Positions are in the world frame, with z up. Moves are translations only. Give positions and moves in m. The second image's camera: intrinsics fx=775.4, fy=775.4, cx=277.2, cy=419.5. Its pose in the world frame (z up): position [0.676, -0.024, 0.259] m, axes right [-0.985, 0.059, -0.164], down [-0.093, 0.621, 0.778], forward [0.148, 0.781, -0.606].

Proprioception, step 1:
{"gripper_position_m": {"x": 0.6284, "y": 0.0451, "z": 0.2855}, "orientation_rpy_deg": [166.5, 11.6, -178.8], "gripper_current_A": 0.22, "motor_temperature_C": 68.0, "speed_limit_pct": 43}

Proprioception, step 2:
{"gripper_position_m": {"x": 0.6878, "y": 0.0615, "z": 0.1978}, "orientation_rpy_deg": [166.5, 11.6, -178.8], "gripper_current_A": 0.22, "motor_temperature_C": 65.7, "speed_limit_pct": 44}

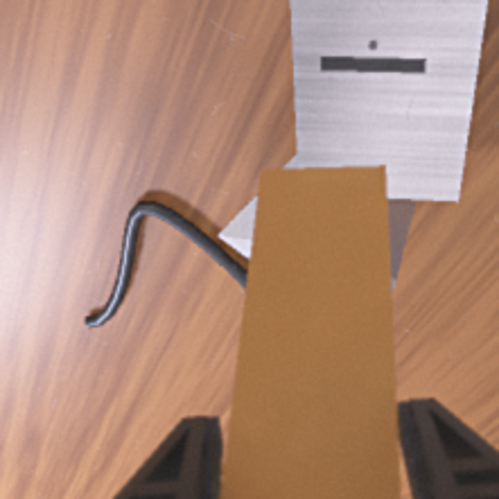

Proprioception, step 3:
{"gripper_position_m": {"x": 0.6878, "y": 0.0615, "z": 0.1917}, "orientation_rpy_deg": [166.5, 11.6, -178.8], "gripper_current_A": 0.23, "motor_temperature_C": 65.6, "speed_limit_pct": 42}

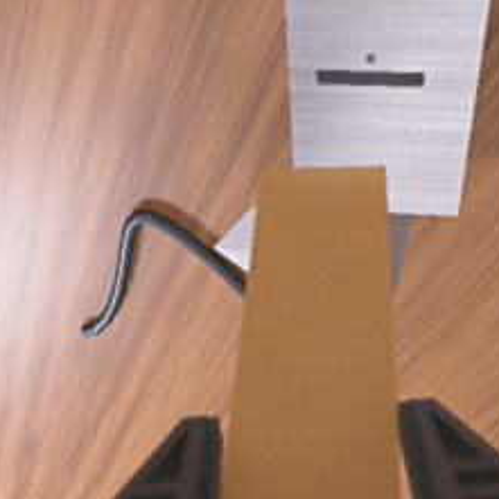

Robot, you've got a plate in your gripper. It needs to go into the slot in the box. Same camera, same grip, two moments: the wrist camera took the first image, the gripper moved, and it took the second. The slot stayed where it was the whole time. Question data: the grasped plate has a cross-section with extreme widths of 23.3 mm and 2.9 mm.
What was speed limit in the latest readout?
42%
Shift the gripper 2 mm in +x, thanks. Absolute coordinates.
{"x": 0.6898, "y": 0.0615, "z": 0.1917}
